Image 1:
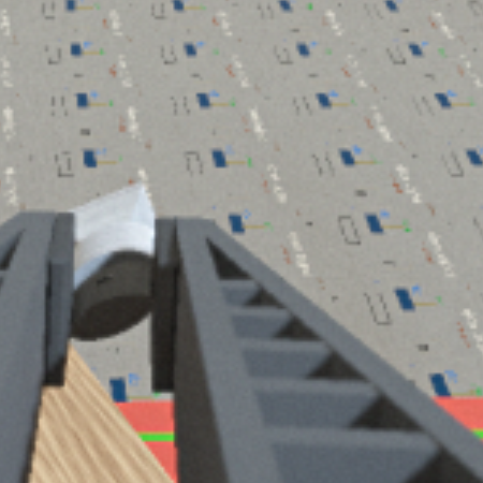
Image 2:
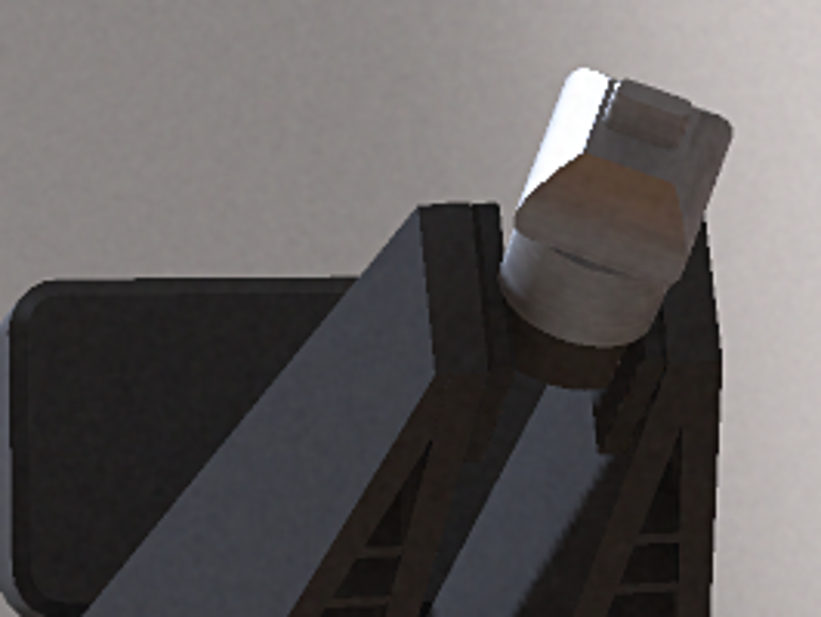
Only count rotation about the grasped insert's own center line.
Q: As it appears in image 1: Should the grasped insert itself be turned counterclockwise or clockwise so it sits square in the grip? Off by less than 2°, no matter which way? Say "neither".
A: clockwise
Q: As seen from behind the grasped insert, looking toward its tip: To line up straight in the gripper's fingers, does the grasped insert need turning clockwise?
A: yes
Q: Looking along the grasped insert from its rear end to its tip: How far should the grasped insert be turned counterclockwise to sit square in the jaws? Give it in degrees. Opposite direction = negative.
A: -25
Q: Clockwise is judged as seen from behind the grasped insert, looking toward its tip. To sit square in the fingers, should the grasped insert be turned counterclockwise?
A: no
